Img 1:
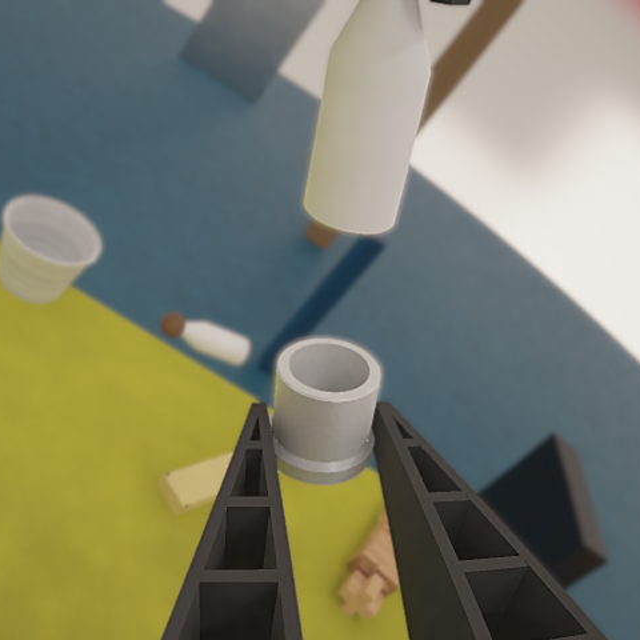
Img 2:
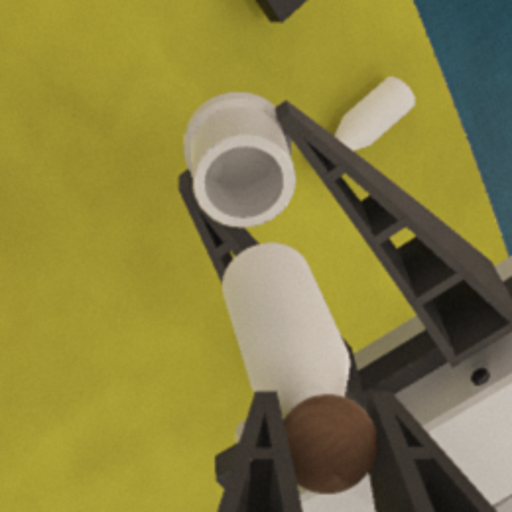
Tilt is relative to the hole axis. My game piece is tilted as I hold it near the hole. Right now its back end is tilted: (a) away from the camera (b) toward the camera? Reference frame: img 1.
b
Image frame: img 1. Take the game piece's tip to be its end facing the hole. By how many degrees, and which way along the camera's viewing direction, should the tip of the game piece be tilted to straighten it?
3° toward the camera
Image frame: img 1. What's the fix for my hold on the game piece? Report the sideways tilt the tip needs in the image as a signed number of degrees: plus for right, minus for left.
6°
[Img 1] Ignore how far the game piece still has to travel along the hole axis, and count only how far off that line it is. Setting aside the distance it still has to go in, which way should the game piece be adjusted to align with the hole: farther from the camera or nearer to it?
Farther
